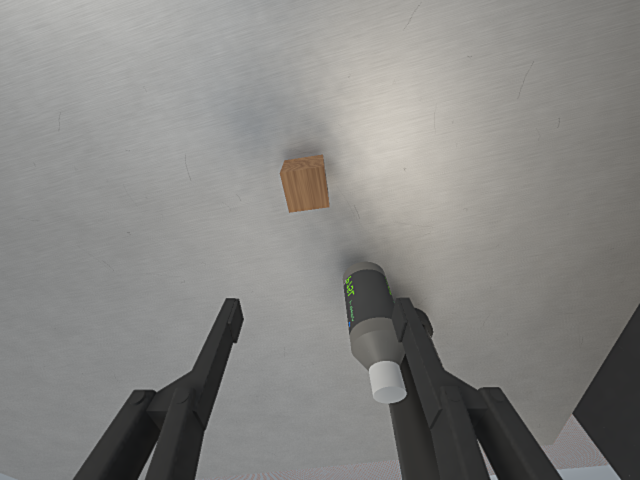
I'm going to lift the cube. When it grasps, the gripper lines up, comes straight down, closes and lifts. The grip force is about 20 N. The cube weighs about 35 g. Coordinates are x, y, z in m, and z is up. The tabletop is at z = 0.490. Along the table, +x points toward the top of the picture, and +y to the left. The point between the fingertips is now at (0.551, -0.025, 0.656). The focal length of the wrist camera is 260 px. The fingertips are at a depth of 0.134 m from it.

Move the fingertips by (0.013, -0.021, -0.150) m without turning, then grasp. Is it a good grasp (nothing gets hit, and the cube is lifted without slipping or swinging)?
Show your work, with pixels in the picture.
Open fingertips: (298, 180) and (378, 180)
Their height above the table: 0.016 m
Way in: a finger hits the cube at (296, 197).
Answer: No.

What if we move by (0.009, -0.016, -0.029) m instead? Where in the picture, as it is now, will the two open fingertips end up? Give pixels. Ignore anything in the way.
(278, 260) and (411, 260)

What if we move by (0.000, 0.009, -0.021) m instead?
(234, 281) and (368, 281)

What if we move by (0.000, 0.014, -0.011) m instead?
(221, 293) and (363, 293)

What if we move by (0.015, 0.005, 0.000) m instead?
(226, 287) and (387, 286)

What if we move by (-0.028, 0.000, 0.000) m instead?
(249, 342) and (385, 341)

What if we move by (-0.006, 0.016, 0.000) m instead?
(213, 316) and (362, 315)

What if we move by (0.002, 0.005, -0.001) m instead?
(231, 305) and (383, 304)
